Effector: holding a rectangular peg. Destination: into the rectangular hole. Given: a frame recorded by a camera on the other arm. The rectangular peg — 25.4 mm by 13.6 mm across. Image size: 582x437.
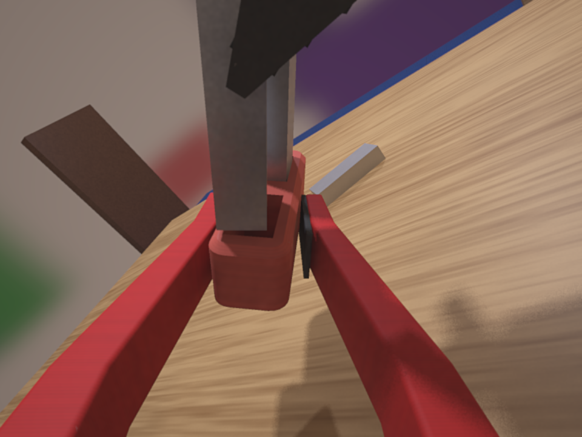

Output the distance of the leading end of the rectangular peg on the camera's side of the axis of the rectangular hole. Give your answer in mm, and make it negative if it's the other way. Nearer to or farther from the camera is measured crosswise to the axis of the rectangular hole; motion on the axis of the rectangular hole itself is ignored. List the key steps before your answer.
Tip at (244, 207), rectangular hole at (256, 212)
Gap along the axis ≈ 2.8 mm
Pushed straight in, it lands at (244, 215)
Its miss has a component of 2.1 px toward the camera
Scale that way ≈ 1.64 px/mm
Offset = 2.1 / 1.64 = 1.3 mm
Answer: 1.3

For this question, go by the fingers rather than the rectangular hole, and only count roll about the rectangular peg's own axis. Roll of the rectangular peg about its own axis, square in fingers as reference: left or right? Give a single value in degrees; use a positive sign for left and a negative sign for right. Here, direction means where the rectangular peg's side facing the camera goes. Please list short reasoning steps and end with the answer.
Across its tip, its midline runs from (221, 207) to (266, 207)
Square in the fingers, that would run from (221, 207) to (266, 207)
So it's rolled about 0°
Answer: 0

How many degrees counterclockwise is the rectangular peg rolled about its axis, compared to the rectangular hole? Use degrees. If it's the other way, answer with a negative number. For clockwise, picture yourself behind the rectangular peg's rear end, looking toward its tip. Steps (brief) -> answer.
Across its tip, its midline runs from (221, 207) to (266, 207)
Matched to the rectangular hole, that would run from (222, 205) to (266, 209)
So it's rolled about 9° counterclockwise
Answer: 9

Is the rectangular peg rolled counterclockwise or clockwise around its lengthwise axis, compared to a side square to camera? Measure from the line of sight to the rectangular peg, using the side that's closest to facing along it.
Clockwise

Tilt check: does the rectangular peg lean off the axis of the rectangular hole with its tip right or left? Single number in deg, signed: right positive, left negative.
0

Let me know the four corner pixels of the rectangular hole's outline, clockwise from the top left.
(242, 192), (283, 195), (272, 238), (222, 234)

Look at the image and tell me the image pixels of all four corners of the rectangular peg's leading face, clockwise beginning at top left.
(226, 188), (267, 188), (266, 230), (216, 230)

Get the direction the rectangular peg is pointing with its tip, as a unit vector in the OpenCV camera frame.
[-0.03, 0.86, 0.52]

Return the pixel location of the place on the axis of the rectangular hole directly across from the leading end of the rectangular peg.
(255, 204)

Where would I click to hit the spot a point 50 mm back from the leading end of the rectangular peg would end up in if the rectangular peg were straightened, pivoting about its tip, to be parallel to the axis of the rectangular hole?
(236, 16)
